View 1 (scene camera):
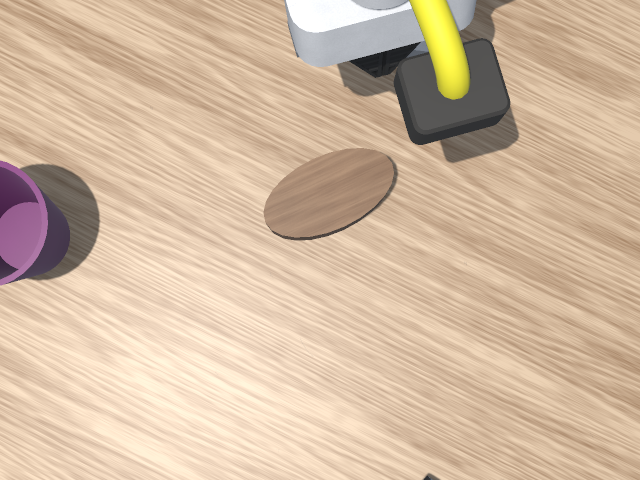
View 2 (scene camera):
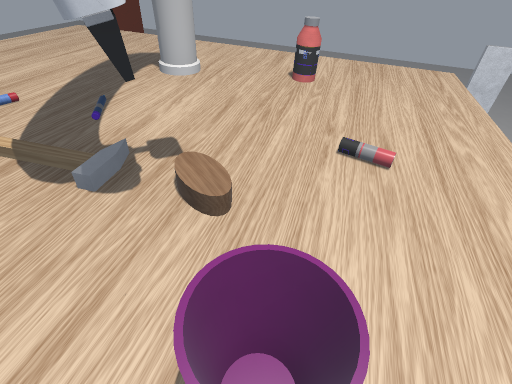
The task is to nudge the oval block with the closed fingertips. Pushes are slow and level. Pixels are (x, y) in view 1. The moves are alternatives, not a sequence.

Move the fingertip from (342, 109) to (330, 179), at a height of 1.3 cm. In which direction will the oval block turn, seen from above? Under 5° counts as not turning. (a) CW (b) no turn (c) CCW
b

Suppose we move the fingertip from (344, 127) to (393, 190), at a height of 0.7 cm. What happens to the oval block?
It slides, and turns clockwise by about 35° (seen from above).

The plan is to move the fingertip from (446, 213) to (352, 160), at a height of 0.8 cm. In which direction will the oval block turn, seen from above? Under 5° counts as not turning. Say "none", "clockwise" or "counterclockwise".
counterclockwise

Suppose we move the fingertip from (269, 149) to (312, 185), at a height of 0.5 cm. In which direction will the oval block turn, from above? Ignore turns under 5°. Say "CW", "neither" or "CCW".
neither

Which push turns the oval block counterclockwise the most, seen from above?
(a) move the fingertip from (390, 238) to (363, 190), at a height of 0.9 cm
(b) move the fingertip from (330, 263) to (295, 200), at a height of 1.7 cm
(a)

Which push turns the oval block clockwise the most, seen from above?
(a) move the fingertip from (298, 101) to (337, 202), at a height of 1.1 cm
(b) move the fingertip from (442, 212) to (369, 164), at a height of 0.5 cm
(a)
